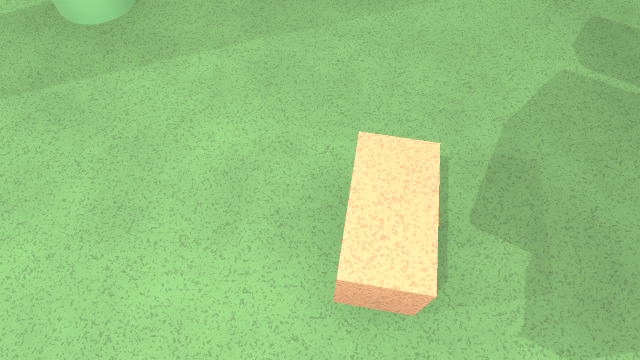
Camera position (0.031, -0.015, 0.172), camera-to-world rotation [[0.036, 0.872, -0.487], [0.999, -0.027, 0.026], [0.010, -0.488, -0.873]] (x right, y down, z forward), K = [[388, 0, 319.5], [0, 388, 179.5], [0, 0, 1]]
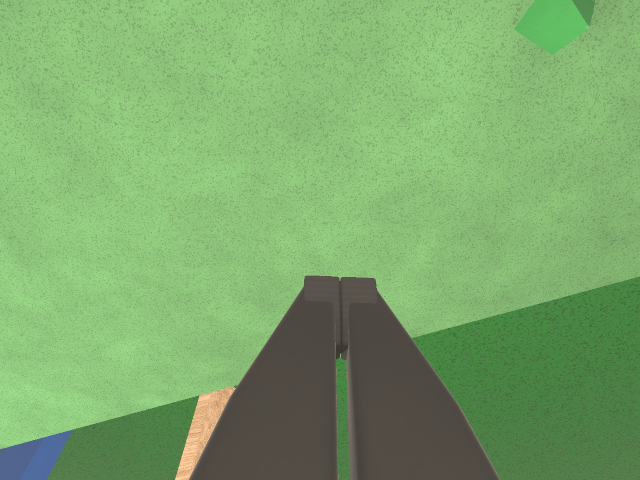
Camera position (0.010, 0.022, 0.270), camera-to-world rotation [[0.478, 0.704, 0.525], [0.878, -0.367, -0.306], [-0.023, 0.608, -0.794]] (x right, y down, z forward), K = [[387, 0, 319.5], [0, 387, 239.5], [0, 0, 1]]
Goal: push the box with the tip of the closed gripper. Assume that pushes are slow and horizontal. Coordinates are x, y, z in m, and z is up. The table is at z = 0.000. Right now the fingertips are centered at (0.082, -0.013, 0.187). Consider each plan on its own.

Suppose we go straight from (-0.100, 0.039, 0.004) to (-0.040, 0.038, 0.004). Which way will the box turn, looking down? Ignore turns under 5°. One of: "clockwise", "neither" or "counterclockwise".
clockwise

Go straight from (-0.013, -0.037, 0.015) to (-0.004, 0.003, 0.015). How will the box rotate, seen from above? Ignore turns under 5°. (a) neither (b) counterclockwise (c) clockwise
b

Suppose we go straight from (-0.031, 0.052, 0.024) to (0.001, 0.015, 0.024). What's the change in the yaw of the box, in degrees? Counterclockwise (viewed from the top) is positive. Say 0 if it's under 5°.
-30

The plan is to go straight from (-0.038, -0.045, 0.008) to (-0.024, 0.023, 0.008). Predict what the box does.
It slides, and turns counterclockwise by about 60° (seen from above).

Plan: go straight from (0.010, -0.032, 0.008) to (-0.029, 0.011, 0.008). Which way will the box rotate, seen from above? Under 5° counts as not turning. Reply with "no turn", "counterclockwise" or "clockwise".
counterclockwise

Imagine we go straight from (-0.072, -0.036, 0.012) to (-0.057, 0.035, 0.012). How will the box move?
It slides, and turns clockwise by about 60° (seen from above).

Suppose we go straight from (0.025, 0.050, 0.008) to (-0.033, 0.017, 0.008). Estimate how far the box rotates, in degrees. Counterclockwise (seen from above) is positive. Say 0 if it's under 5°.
-43

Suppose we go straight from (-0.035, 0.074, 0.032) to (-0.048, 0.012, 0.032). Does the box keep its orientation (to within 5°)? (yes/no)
no
